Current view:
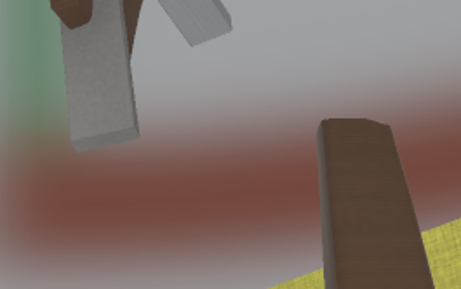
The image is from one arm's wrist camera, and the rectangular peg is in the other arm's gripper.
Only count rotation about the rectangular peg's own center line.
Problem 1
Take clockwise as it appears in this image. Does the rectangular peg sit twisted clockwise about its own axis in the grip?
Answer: Yes
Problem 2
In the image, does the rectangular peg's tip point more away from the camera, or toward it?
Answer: Toward
